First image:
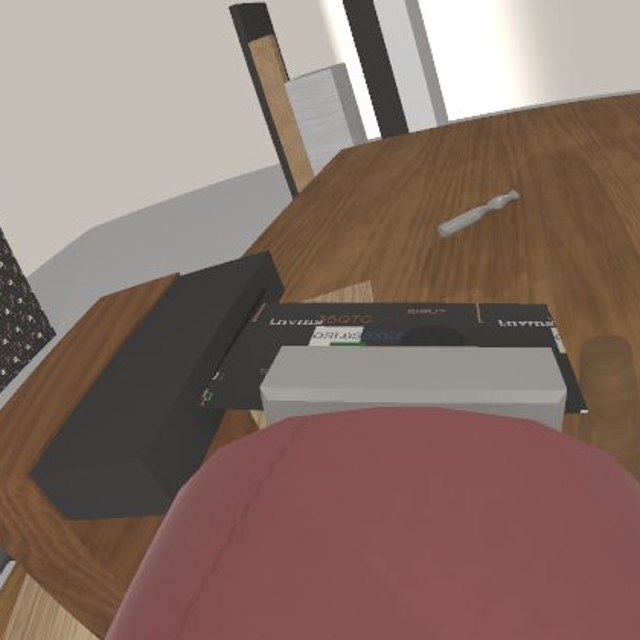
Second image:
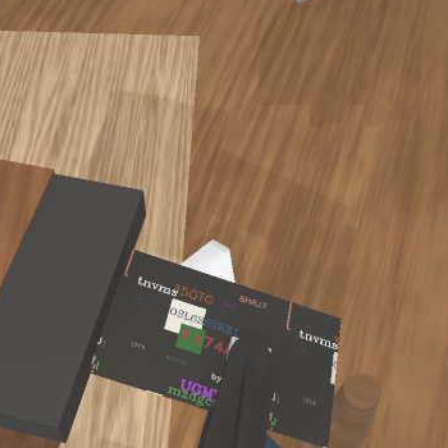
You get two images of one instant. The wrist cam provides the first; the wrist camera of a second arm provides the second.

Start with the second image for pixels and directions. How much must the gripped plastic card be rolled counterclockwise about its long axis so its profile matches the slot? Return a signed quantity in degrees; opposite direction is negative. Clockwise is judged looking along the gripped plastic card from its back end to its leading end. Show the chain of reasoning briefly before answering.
Across its leading end, its midline runs from (88,368) to (129,251)
Matched to the slot, that would run from (88,370) to (129,248)
So it's rolled about 5° clockwise
Final answer: 5
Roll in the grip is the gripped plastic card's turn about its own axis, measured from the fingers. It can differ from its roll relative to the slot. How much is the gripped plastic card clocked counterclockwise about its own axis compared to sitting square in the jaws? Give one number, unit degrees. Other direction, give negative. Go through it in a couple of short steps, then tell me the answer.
Across its leading end, its midline runs from (88,368) to (129,251)
Square in the fingers, that would run from (89,366) to (128,253)
So it's rolled about 2° counterclockwise
Final answer: 2
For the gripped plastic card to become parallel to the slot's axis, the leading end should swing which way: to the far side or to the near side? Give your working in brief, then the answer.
If it were straight, the gripped plastic card would be seen about 76° from end-on
It's seen about 89° from end-on
Its back end leans 89 - 76 = 13° to the far side, so its leading end points to the near side
Final answer: far side
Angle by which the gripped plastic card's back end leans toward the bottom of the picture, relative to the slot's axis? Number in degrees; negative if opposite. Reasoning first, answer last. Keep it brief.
Leading end at (110,306)
50 mm back along its center line: (242,349)
If it were straight, that would be at (248,336)
The difference has a component of 15.3 px toward the bottom of the picture
At about 2.84 px/mm, that's 15.3 / 2.84 = 5.4 mm
Its back end leans asin(5.4 / 50) = 6° that way, so its leading end points toward the top of the picture
Final answer: 6
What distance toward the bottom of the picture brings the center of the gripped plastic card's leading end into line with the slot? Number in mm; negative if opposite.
-7.5
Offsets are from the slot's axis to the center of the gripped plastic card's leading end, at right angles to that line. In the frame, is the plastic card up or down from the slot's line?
It's down from the line in the frame.
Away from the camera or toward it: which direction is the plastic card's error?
Toward the camera.
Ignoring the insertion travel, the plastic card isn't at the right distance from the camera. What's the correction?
Move it farther from the camera.
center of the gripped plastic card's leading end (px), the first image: (232,347)
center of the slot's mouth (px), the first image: (240,332)
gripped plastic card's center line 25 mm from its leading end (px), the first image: (324,348)
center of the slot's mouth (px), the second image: (115,285)
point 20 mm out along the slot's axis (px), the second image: (168,297)
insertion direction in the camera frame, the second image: [-0.97, -0.20, 0.14]
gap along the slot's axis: 1.0 mm
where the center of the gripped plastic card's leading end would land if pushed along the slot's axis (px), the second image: (107,305)
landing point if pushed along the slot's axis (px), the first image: (229,348)
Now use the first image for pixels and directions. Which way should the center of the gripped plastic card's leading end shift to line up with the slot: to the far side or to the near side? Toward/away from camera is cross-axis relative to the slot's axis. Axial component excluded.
far side
